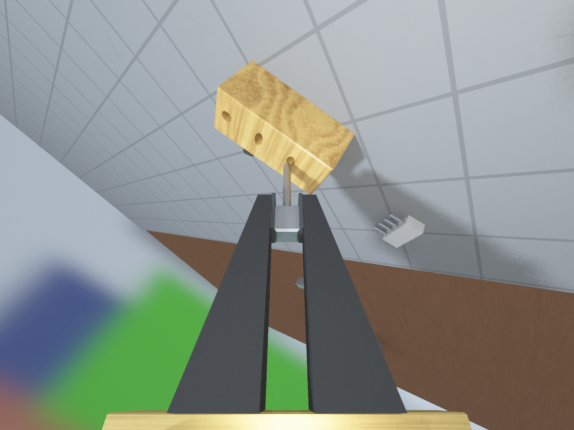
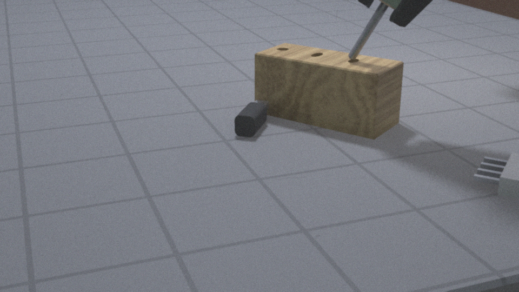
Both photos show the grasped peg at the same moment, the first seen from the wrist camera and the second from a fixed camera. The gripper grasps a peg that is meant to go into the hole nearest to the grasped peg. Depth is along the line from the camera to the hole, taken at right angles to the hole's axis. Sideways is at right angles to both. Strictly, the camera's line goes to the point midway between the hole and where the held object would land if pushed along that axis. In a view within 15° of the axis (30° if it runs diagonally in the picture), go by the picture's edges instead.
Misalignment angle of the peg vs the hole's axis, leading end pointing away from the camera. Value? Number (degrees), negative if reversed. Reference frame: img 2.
1
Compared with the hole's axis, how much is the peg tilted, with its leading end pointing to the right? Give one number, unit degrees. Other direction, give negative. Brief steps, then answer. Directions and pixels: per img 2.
Leading end at [351, 57]
30 mm back along its center line: [379, 12]
If it were straight, that would be at [353, 5]
The difference has a component of 26.0 px to the right
At about 1.82 px/mm, that's 26.0 / 1.82 = 14.3 mm
Its tail end leans asin(14.3 / 30) = 28° that way, so its leading end points to the left
Final answer: -28
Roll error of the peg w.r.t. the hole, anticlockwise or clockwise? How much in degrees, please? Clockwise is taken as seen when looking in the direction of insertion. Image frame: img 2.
22° anticlockwise
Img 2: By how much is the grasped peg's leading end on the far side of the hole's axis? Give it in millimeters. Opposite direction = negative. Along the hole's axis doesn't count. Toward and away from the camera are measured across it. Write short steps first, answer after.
Img 2: leading end at [351, 57], hole at [353, 60]
Img 1: leading end at [286, 166], hole at [290, 161]
Let g be the gap along the axis, d the offset away from img 2's camera, and s the offset to the right in img 2
s ≈ -1.4 mm
In img 2 it looks 1.6 mm out along the axis: 0.97 g + 0.25 d = 1.6
In img 1 it looks 3.9 mm out along the axis: 0.77 g - 0.55 d - 0.34 s = 3.9
Solving: g = 2.4 mm, d = -2.9 mm
Final answer: -2.9
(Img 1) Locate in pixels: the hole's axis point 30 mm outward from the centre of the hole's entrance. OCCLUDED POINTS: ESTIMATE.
[265, 193]
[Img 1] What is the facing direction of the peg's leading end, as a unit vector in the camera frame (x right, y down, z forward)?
[0.00, -0.81, 0.59]
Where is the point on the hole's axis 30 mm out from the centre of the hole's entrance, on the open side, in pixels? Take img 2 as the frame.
[356, 8]
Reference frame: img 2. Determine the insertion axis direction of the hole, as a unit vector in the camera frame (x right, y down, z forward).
[0.00, 0.93, 0.38]
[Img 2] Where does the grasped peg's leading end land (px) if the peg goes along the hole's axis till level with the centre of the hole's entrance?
[351, 62]
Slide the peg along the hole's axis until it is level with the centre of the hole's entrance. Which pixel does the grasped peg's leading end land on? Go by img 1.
[288, 164]
